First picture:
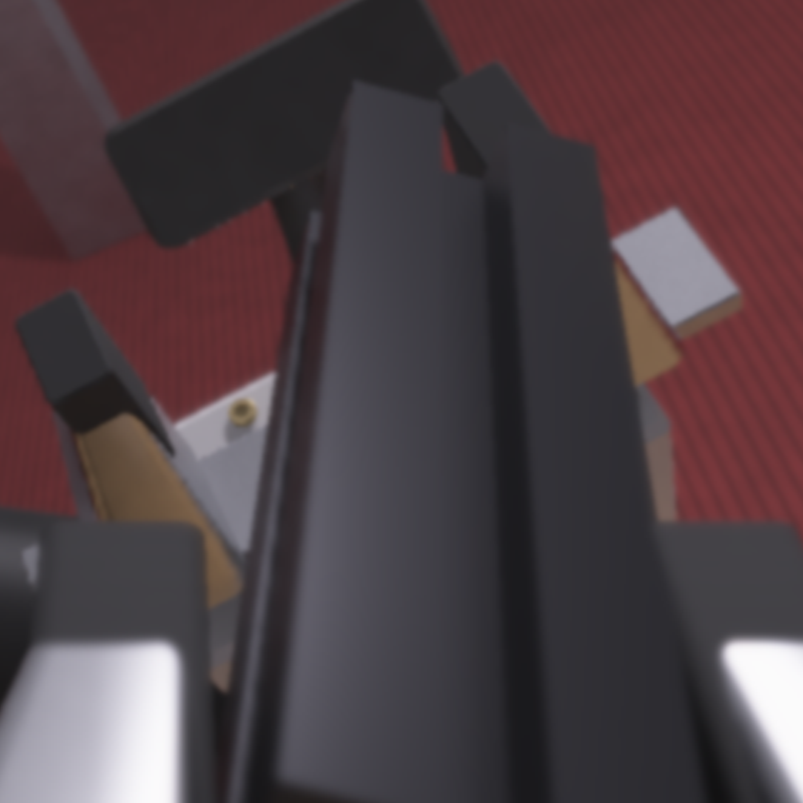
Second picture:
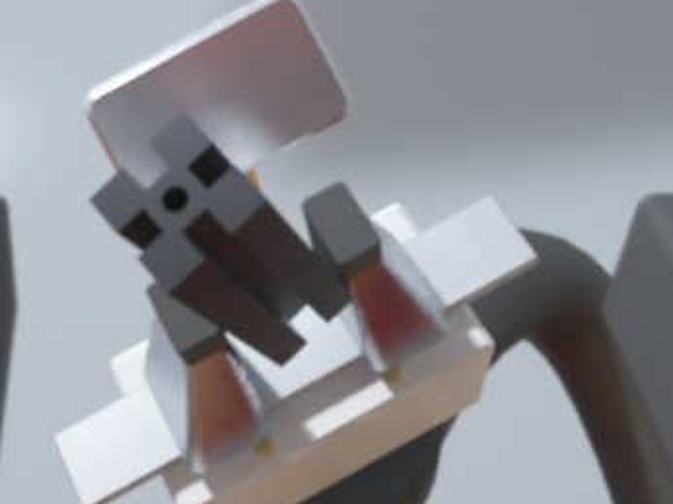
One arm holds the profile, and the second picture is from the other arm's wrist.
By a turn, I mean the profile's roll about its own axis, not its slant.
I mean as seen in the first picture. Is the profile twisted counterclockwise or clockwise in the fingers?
clockwise
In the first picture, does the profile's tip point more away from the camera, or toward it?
away
